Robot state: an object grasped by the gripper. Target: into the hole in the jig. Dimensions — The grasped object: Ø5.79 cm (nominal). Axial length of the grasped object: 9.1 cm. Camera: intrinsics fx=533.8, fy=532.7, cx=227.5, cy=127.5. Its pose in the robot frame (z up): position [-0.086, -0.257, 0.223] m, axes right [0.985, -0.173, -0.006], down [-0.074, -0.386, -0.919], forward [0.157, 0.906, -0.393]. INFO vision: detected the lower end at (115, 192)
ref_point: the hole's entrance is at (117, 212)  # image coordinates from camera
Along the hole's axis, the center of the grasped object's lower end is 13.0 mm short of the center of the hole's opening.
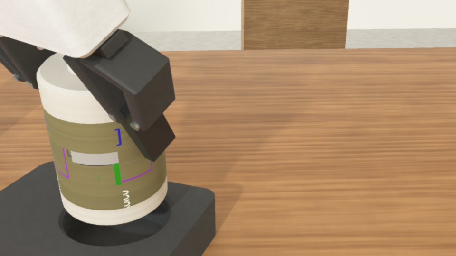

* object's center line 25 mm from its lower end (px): (110, 155)
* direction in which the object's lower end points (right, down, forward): [-0.01, 0.85, 0.53]
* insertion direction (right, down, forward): [0.01, 0.92, 0.39]
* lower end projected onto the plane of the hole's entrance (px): (117, 212)
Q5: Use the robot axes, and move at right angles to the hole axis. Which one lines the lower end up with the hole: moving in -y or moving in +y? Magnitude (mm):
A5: 0 mm
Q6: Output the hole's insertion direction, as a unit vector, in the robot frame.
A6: [0.00, 0.00, -1.00]
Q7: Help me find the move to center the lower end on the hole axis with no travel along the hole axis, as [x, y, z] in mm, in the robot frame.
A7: [-0.3, -0.3, 0.0]
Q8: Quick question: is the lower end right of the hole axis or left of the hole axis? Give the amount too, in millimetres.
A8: 0 mm
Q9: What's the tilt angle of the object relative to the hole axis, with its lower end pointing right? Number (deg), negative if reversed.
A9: 1
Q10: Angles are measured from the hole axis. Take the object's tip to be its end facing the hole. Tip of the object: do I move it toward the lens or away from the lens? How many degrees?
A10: Toward the lens, 9°
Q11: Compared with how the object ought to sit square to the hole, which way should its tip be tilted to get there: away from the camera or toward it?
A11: Toward it
